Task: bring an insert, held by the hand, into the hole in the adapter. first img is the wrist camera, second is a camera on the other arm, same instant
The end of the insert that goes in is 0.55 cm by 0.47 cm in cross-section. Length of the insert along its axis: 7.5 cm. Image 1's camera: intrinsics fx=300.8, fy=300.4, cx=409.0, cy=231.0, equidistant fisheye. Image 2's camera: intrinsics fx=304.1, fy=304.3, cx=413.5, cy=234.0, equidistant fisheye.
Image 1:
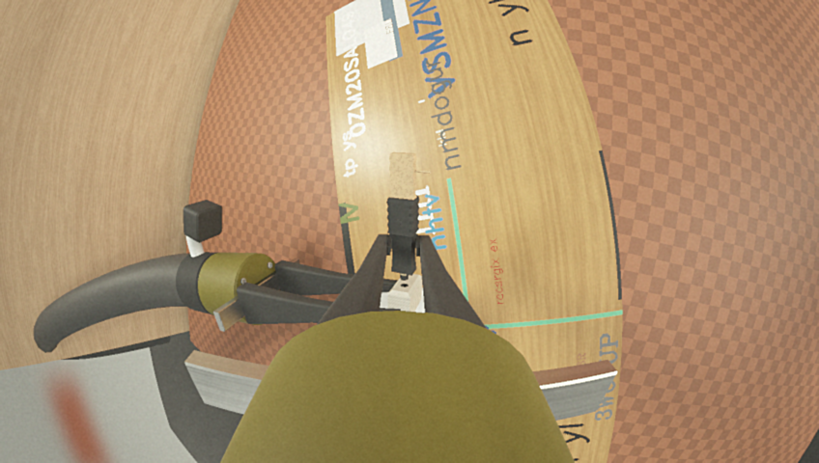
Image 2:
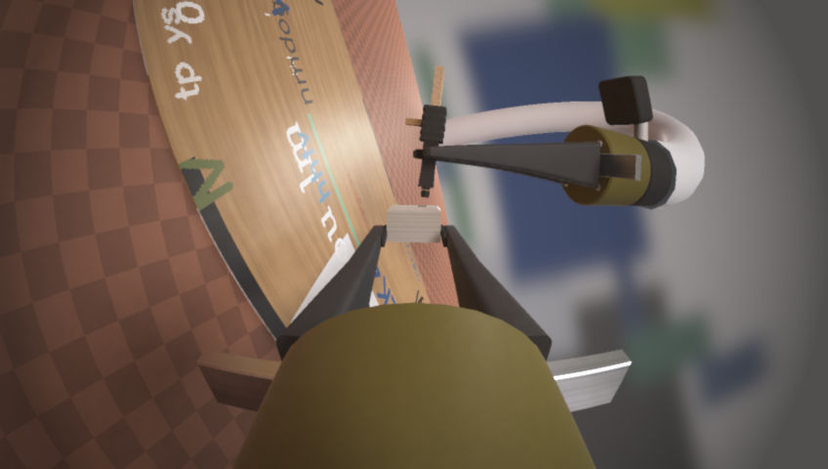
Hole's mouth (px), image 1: [404, 285]
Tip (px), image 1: [404, 278]
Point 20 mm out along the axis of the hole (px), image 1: [405, 255]
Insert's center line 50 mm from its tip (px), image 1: [403, 198]
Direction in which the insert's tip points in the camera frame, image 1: [0.00, 0.92, 0.40]
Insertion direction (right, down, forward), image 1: [-0.03, 0.95, 0.30]
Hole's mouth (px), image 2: [422, 206]
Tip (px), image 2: [424, 197]
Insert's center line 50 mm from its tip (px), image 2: [435, 109]
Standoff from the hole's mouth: 5.2 mm
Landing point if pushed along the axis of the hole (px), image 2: [424, 206]
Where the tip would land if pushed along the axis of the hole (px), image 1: [403, 286]
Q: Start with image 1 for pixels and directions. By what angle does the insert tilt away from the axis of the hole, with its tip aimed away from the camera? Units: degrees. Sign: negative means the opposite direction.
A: 6
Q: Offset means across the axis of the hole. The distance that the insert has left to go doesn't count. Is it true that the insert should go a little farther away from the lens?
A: Yes
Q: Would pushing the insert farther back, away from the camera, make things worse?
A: No
